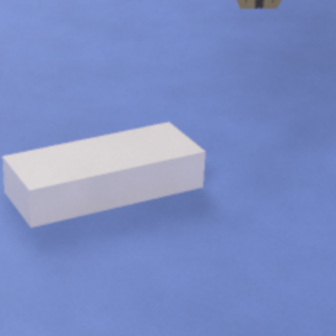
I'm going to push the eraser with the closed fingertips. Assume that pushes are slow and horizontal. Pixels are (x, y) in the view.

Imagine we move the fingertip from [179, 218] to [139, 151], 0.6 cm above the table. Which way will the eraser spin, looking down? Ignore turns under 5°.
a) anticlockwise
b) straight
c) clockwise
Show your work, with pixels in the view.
In the view, it goes mostly up.
The center of mass is at [103, 172].
The push's line passes right of the center of mass.
Pushing up, right of the center of mass, turns it counterclockwise.
Answer: a
